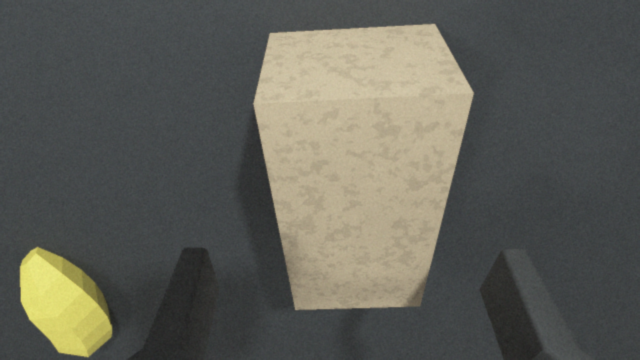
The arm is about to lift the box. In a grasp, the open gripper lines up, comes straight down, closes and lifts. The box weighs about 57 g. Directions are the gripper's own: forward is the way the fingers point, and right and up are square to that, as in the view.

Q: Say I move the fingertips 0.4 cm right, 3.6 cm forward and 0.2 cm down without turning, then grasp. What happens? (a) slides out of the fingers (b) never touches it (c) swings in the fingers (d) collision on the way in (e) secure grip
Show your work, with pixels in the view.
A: Open fingertips: (245, 186) and (464, 187)
Their height above the table: 2.5 cm
Way in: clear.
The fingers overlap it by 1.7 cm from their tips.
Width at the pads: 5.3 cm
Once gripped, the pads press on it head-on.
Weight: about 57 g
Center of mass: (354, 187), 0.4 cm horizontally from the middle of where it's gripped
The pads can hold that.
Answer: e

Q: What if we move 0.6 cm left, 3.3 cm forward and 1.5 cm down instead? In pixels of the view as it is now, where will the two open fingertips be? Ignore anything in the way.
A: (221, 216) and (431, 217)

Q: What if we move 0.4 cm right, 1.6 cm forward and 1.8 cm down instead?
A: (243, 259) and (468, 260)

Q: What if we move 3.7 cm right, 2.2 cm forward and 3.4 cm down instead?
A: (335, 271) and (537, 272)

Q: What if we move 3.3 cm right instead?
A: (329, 271) and (604, 272)
